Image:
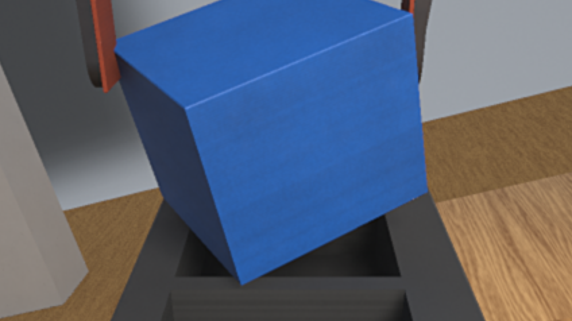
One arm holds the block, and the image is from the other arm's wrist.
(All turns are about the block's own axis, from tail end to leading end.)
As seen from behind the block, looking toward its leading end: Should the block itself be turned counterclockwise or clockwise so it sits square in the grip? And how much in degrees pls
Clockwise, 29°
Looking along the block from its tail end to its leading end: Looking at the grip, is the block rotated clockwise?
No
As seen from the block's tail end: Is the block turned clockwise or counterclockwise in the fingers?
Counterclockwise
